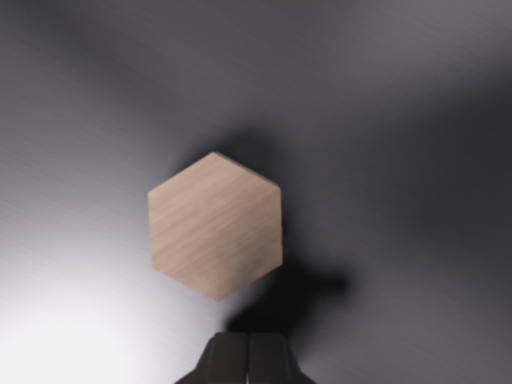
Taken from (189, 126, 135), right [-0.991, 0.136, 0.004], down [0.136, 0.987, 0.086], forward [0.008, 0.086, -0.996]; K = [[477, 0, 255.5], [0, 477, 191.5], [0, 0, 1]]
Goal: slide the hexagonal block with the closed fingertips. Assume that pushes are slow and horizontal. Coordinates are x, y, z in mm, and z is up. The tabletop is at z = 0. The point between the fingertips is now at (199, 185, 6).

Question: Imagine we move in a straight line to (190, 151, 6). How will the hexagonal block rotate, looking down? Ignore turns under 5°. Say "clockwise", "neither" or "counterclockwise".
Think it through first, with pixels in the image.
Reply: The push goes from (248, 364) to (262, 241).
In the image, it goes mostly up.
The center of mass is at (218, 223).
The push's line passes right of the center of mass.
Pushing up, right of the center of mass, turns it counterclockwise.
Answer: counterclockwise
